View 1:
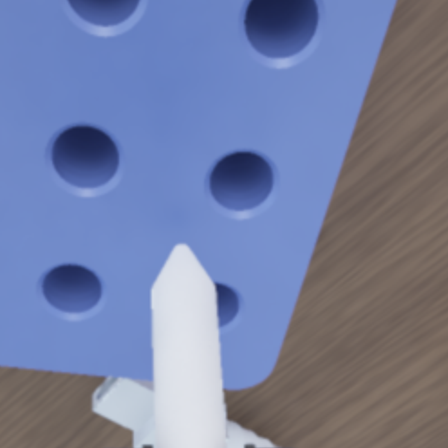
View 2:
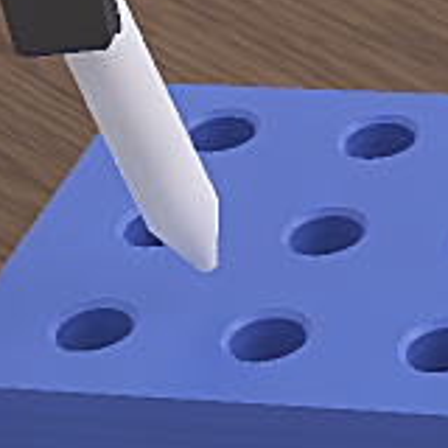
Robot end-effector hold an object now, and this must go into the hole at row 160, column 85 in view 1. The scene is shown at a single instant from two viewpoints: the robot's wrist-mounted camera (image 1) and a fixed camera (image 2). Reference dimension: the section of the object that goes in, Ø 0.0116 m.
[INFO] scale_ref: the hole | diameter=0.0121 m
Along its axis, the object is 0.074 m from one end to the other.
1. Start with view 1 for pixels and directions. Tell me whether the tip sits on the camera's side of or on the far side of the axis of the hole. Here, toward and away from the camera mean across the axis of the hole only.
Far side

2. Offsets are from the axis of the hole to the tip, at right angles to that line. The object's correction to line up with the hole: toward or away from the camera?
Toward

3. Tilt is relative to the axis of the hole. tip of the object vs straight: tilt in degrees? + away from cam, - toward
-13°

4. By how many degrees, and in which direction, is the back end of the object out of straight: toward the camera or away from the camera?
13°, away from the camera

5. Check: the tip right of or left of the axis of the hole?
Right

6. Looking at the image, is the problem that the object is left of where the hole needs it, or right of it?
It's right of it.
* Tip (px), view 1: [181, 249]
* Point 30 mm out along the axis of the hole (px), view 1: [79, 257]
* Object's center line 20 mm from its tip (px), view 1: [185, 334]
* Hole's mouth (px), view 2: [325, 230]
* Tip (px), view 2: [208, 266]
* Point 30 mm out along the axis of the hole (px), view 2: [295, 72]
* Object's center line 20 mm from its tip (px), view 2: [158, 163]
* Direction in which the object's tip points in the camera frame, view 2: [0.30, 0.82, 0.48]
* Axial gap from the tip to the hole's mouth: 5.4 mm
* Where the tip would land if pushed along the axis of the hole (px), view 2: [214, 295]
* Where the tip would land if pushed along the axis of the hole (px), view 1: [180, 233]
